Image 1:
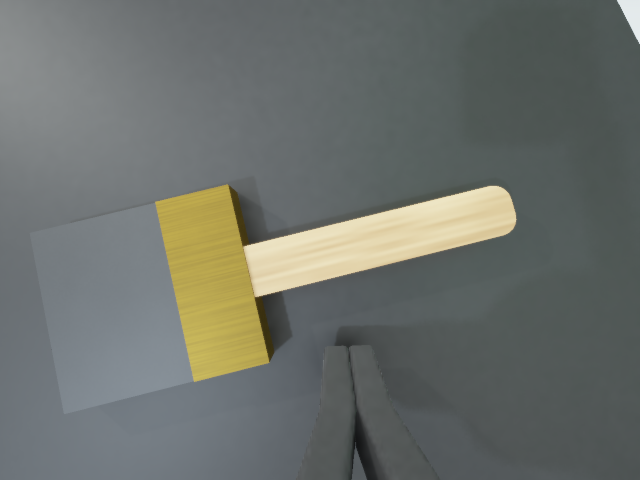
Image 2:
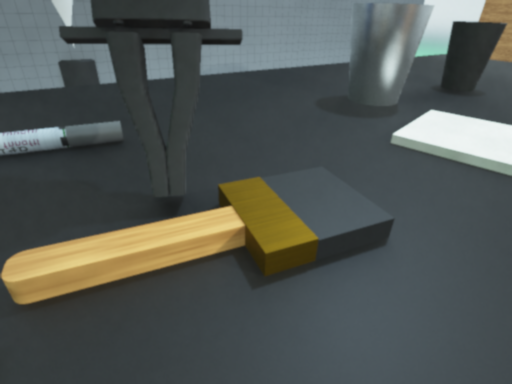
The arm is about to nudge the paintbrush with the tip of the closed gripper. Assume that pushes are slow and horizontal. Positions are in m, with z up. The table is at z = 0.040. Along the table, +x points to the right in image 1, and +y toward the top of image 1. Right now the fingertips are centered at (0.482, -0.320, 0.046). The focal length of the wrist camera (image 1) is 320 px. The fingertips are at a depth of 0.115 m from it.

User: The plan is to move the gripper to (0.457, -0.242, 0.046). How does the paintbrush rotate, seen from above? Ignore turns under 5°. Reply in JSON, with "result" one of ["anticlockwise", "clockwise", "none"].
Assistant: {"result": "anticlockwise"}
